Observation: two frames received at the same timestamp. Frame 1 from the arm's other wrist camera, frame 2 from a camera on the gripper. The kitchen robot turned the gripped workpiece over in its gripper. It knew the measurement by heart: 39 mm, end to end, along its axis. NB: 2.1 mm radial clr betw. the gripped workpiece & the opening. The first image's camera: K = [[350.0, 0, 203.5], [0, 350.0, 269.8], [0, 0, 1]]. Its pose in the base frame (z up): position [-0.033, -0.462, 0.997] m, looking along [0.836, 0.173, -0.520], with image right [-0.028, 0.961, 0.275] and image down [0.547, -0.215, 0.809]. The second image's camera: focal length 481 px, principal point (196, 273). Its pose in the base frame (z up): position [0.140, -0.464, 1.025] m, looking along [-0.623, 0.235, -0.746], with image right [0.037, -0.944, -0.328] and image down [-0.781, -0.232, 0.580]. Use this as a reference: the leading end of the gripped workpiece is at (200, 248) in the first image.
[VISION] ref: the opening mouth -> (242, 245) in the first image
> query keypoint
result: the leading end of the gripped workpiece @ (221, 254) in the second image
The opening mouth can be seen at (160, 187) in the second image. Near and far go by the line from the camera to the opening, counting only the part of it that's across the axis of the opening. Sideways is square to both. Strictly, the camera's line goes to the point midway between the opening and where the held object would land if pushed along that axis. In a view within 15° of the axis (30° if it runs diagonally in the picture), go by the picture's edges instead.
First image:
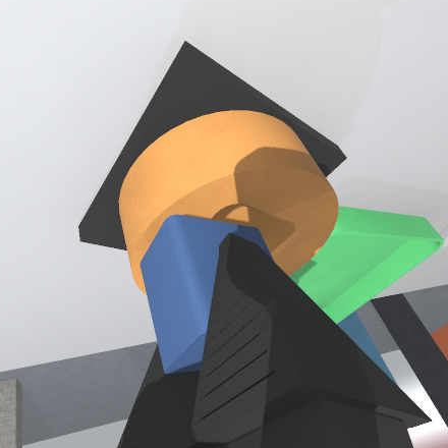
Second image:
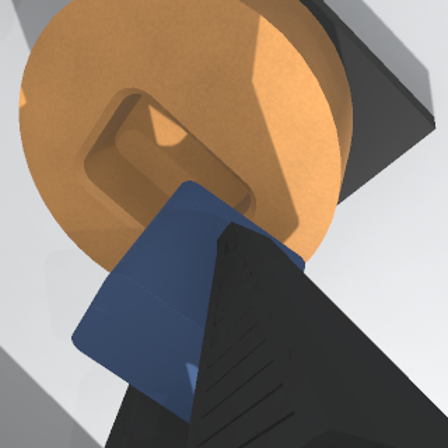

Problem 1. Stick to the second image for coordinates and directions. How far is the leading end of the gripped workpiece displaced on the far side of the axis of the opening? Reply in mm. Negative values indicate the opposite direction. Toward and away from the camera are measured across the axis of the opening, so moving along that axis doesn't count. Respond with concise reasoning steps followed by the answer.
The second image: leading end at (221, 254), opening at (160, 187)
The first image: leading end at (200, 248), opening at (242, 245)
Let g be the gap along the axis, d the offset away from the second image's camera, and s the offset to the right in the second image
s ≈ 23.0 mm
In the second image it looks 2.8 mm out along the axis: 0.59 g + 0.8 d - 0.12 s = 2.8
In the first image it looks -4.9 mm out along the axis: 0.84 g - 0.37 d - 0.4 s = -4.9
Solving: g = 6.2 mm, d = 2.4 mm
Answer: 2.4

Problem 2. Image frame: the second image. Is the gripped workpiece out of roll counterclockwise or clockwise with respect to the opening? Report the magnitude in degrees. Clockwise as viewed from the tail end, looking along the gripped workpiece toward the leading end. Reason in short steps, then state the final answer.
Across its leading end, its midline runs from (162, 213) to (278, 295)
Matched to the opening, that would run from (166, 207) to (272, 300)
So it's rolled about 8° counterclockwise
Answer: counterclockwise, 8°
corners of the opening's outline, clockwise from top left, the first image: (229, 204), (302, 230), (251, 274), (178, 260)
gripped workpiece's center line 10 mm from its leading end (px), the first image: (208, 271)
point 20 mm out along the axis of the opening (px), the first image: (260, 286)
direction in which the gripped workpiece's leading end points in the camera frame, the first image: [-0.27, -0.81, 0.52]
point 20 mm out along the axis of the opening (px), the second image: (127, 225)
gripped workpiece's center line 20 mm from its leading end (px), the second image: (195, 302)
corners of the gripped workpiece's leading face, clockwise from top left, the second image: (186, 174), (311, 263), (250, 322), (140, 247)
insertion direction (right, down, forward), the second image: [0.33, -0.58, 0.75]
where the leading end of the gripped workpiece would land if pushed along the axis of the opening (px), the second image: (227, 242)
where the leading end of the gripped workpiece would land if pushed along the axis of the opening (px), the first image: (195, 234)
